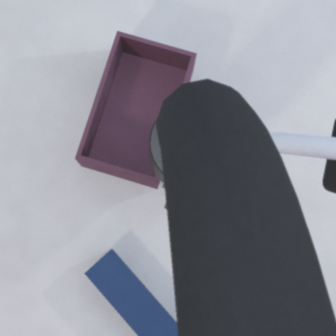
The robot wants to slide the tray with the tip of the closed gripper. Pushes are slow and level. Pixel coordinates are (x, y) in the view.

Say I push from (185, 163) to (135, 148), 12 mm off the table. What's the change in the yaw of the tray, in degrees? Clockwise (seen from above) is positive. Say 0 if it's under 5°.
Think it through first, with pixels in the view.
In the view, it goes mostly left.
The center of mass is at (137, 112).
The push's line passes below the center of mass.
Pushing left, below the center of mass, turns it clockwise.
Answer: 16
